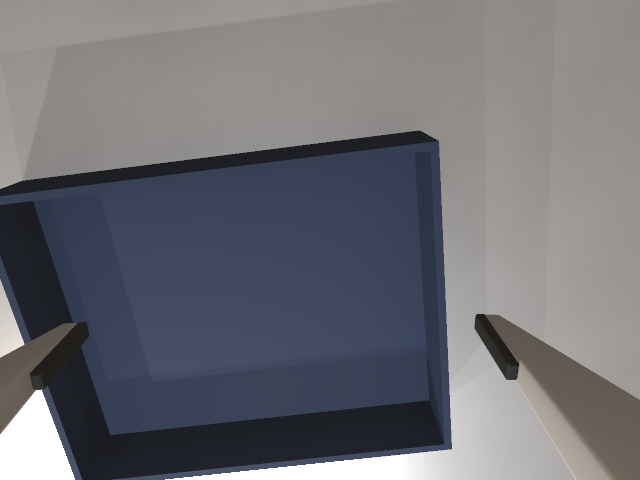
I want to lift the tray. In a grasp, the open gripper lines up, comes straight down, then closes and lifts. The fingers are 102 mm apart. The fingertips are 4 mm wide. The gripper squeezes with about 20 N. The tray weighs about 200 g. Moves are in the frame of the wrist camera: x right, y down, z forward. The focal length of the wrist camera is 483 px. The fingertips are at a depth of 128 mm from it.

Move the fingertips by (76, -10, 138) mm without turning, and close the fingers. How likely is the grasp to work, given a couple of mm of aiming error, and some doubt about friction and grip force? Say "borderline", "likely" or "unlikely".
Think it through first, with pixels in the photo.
Open fingertips: (347, 264) and (532, 261)
Their height above the table: 10 mm
Way in: clear.
The fingers overlap it by 31 mm from their tips.
Width at the pads: 4 mm
Once gripped, the pads press on it about 5° from head-on.
Weight: about 200 g
Center of mass: (243, 310), 106 mm horizontally from the middle of where it's gripped
The pads can hold that.
Answer: likely

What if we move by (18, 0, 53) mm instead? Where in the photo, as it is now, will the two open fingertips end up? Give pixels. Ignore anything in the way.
(203, 302) and (476, 297)
